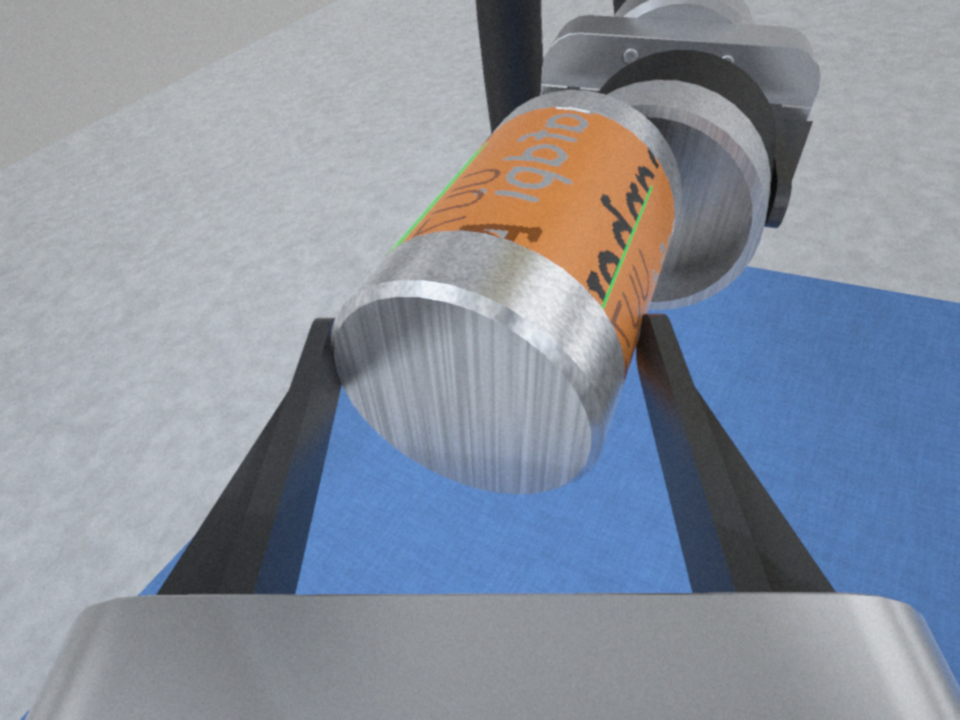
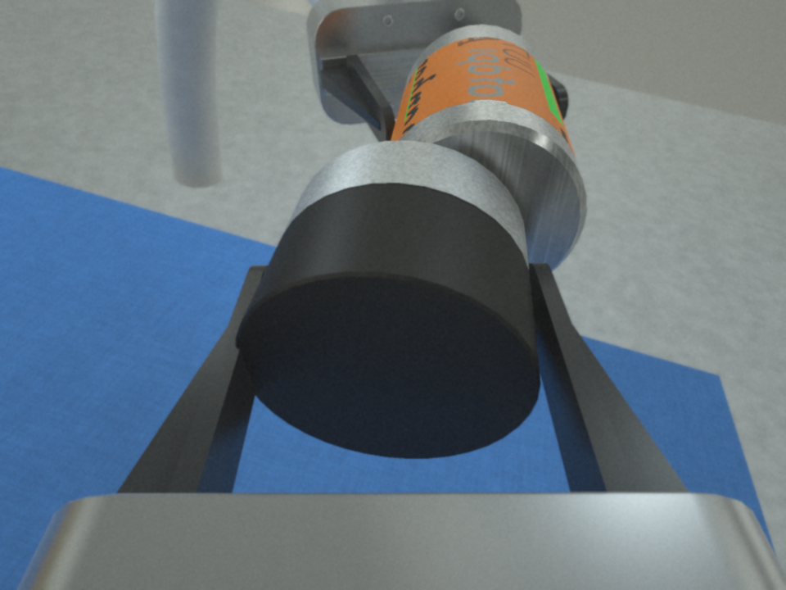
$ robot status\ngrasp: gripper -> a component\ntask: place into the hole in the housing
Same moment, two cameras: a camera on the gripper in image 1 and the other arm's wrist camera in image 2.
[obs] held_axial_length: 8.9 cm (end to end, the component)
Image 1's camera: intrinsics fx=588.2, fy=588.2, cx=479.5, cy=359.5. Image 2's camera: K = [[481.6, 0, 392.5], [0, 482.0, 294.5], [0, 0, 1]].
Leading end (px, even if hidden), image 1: (578, 190)
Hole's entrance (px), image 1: (641, 219)
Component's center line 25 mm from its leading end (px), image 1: (552, 235)
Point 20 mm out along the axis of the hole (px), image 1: (625, 255)
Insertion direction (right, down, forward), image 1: [0.40, -0.64, 0.65]
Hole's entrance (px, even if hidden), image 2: (407, 247)
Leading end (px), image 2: (476, 225)
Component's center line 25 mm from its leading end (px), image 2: (476, 180)
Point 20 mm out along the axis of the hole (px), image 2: (414, 208)
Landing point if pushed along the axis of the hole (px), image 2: (476, 232)
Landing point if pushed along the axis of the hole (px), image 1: (581, 185)

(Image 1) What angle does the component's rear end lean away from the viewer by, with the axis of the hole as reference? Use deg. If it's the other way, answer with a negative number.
1.3

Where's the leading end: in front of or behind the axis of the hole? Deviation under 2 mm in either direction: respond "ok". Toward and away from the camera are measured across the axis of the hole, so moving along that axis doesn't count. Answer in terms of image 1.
ok

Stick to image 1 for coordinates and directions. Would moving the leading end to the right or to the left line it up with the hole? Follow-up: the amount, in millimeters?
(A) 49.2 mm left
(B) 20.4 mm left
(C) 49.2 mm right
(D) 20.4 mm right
D

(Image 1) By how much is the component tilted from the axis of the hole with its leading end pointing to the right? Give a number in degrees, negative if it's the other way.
-1.3

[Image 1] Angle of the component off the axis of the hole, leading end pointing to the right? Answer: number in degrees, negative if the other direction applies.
-1.3

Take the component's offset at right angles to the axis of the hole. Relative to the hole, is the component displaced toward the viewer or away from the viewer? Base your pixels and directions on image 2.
Toward the viewer
